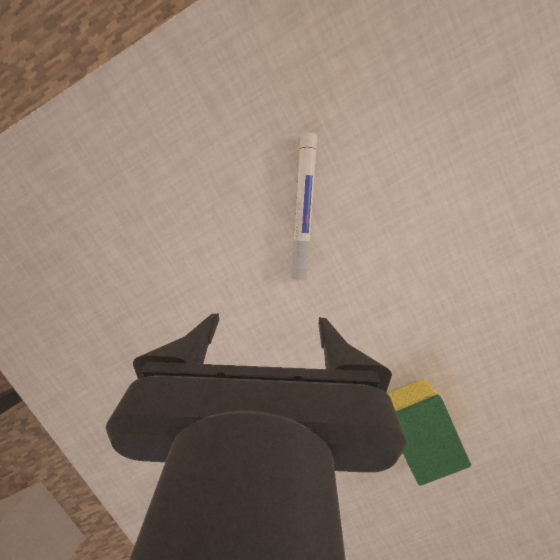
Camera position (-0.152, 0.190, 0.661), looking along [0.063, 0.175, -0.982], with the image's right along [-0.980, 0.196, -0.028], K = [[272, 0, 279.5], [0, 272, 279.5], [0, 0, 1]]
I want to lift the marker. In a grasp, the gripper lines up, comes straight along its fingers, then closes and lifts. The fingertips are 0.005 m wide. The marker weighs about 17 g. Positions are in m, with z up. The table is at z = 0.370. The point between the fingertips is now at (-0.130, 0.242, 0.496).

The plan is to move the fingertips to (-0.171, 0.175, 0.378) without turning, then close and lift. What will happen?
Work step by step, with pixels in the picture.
Open fingertips: (272, 209) and (334, 211)
Their height above the table: 0.008 m
Way in: clear.
The fingers overlap it by 0.009 m from their tips.
Width at the pads: 0.015 m
Once gripped, the pads press on it head-on.
Weight: about 17 g
Center of mass: (303, 210)
The pads can hold that.
Answer: It's held firmly, and lifts cleanly.
